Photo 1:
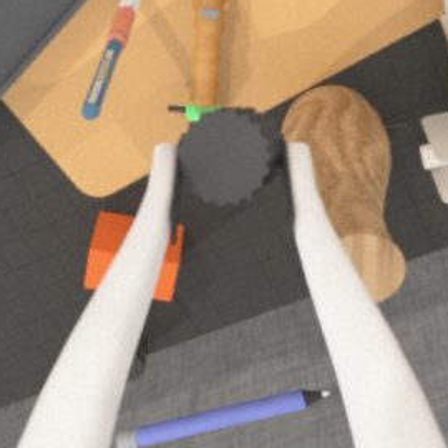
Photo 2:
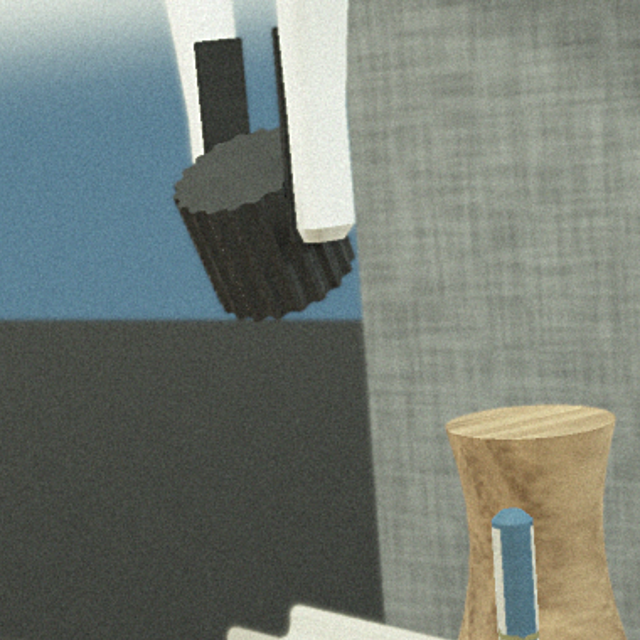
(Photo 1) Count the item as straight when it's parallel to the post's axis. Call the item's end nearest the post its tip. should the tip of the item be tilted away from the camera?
no
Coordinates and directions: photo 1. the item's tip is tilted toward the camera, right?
no
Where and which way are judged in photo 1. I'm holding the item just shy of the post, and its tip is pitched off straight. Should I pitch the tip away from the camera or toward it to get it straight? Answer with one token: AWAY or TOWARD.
TOWARD
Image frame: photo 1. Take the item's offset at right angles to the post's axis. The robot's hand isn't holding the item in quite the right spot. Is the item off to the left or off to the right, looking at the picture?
It's off to the right.
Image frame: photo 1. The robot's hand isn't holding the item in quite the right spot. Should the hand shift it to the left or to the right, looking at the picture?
It should shift it to the left.
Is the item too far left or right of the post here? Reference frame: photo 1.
right
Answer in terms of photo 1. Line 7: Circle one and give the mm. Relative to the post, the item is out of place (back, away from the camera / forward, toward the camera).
Forward, toward the camera, 14.8 mm
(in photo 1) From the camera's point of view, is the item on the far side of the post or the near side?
The near side
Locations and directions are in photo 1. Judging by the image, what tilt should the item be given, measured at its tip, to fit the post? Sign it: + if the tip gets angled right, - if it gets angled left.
-19°
